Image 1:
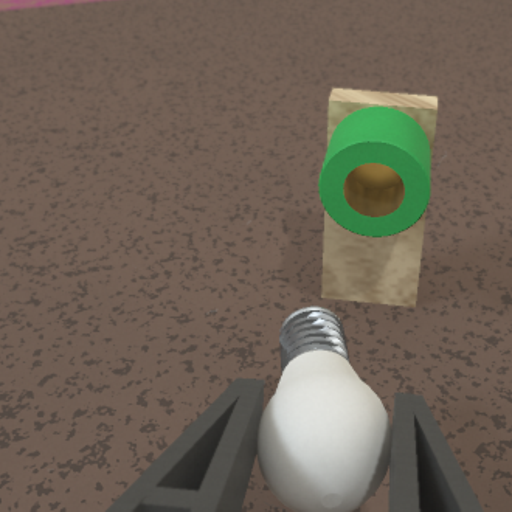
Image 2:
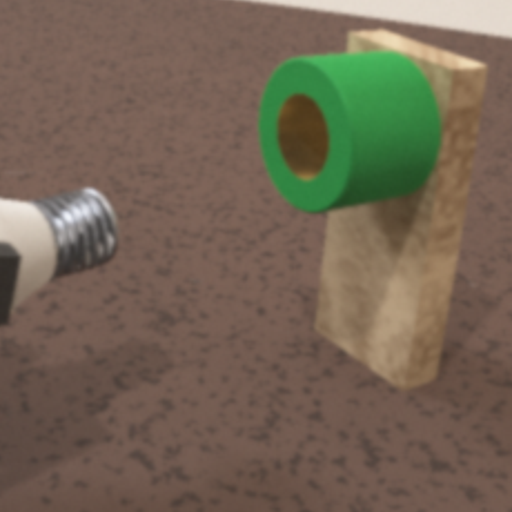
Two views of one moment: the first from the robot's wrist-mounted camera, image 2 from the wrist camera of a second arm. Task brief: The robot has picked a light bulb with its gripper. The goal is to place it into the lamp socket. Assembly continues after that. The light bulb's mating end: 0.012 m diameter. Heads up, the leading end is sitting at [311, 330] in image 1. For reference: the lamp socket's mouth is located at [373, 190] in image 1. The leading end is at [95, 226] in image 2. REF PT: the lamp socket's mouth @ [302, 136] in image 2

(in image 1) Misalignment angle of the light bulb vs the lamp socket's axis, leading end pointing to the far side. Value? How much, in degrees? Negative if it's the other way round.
+3
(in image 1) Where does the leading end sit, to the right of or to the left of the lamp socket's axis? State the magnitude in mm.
7.1 mm left
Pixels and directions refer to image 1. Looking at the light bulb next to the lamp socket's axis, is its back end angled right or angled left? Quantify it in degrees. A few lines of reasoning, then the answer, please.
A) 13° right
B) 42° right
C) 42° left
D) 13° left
Leading end at [311, 330]
30 mm back along its center line: [328, 468]
If it were straight, that would be at [279, 471]
The difference has a component of 47.0 px right
At about 6.91 px/mm, that's 47.0 / 6.91 = 6.8 mm
Its back end leans asin(6.8 / 30) = 13° that way, so its leading end points left
=> A
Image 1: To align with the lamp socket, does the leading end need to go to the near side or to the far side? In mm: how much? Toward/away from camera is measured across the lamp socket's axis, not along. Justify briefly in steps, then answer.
Image 1: leading end at [311, 330], lamp socket at [373, 190]
Image 2: leading end at [95, 226], lamp socket at [302, 136]
Let g be the gap along the axis, d the offset away from image 1's camera, and s the offset to the right in image 1
s ≈ -7.1 mm
In image 1 it looks 27.1 mm out along the axis: 0.5 g + 0.87 d + 0.04 s = 27.1
In image 2 it looks 32.2 mm out along the axis: 0.8 g + 0.29 d - 0.53 s = 32.2
Solving: g = 30.5 mm, d = 14.0 mm
=> 14.0 mm to the near side
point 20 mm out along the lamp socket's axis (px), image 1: [366, 243]
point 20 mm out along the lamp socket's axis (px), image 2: [190, 151]
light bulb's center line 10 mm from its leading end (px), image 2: [41, 241]
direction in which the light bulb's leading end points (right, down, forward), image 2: [0.65, -0.14, 0.75]
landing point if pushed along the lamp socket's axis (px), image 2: [262, 197]
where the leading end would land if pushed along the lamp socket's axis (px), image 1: [332, 238]
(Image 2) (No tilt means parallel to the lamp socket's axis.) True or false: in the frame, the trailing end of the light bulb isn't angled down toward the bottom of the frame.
False
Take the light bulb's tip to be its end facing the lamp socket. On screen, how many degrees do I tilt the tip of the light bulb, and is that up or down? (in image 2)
4°, down
